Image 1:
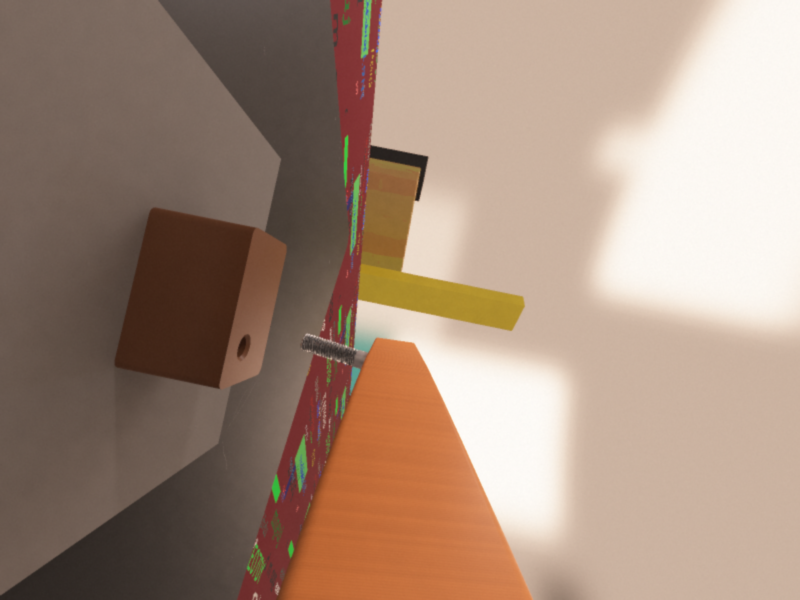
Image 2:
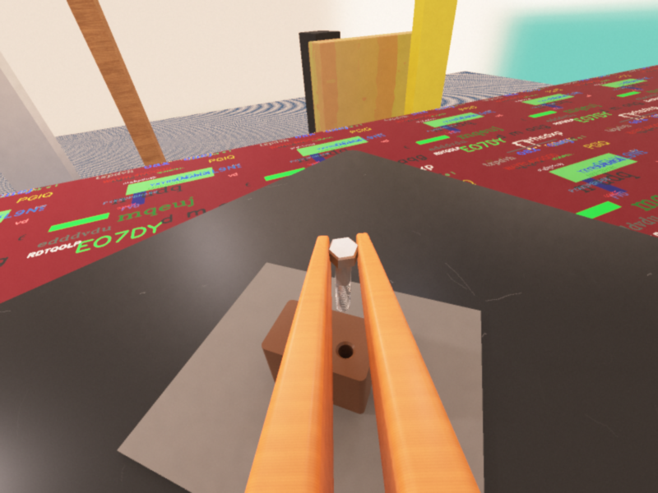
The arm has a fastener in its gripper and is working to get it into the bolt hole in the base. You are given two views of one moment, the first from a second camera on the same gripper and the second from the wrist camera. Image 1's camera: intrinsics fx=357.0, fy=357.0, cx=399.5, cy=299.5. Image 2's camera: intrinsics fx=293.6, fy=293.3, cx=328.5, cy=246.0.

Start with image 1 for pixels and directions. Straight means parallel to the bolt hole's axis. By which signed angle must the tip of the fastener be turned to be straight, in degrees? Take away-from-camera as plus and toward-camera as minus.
-7°
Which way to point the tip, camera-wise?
Toward the camera.
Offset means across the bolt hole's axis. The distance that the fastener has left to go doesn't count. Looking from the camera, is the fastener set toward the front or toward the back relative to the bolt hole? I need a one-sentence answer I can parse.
It is set toward the back.
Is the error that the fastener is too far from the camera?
Yes
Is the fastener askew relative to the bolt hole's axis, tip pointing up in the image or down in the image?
Up
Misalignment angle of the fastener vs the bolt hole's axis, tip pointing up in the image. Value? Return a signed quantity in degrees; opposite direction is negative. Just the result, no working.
6
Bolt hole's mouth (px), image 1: (244, 347)
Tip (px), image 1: (304, 341)
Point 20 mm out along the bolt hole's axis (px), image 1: (307, 360)
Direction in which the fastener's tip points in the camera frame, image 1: [-0.95, -0.27, 0.15]
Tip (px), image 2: (342, 305)
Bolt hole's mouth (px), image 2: (345, 350)
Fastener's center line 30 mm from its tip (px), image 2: (343, 260)
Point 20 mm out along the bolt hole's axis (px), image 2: (344, 320)
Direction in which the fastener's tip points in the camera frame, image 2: [0.03, 0.67, 0.74]
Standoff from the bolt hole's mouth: 15.3 mm
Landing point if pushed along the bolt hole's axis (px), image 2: (344, 328)
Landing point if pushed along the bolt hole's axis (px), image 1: (260, 332)
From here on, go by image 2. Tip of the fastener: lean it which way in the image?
Right
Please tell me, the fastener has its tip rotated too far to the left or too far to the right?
Too far to the left.
